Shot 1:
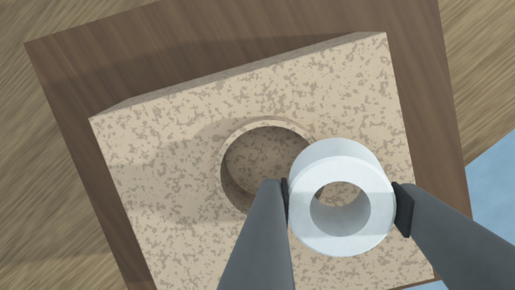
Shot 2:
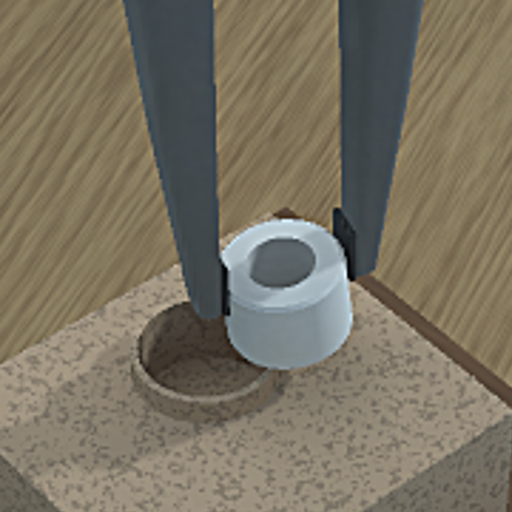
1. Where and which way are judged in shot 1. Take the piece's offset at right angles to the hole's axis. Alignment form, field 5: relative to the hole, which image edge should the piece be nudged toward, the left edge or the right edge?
Left edge
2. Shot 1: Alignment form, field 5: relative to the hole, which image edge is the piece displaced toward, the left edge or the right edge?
Right edge
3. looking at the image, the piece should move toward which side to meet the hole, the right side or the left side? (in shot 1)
the left side
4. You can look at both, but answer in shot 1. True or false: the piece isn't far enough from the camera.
False
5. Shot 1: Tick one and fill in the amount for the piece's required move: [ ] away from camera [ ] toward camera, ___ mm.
Toward camera, 9 mm
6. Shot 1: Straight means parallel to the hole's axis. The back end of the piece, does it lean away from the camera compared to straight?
No
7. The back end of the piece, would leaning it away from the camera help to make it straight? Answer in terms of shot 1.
Yes
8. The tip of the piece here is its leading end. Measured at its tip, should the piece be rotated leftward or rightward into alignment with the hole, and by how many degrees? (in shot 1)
Leftward, 6.0°
